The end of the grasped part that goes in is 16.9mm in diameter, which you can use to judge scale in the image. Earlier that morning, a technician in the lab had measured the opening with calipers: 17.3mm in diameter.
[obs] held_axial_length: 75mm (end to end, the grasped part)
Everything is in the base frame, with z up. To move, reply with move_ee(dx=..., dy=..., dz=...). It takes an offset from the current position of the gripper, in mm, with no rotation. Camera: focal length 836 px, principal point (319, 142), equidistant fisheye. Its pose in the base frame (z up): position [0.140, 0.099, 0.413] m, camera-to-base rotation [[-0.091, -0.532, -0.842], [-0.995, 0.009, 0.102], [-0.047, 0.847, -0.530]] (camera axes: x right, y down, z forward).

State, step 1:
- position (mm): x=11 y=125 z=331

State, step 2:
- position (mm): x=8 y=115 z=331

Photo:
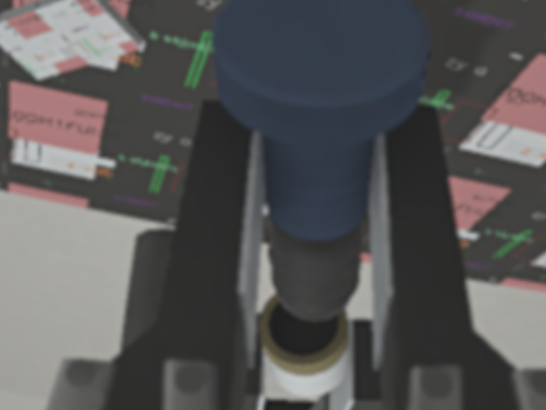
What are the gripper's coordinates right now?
x=8 y=115 z=331
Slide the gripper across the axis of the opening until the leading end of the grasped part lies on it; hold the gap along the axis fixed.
move_ee(dx=0, dy=4, dz=2)
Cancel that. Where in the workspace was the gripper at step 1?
x=11 y=125 z=331
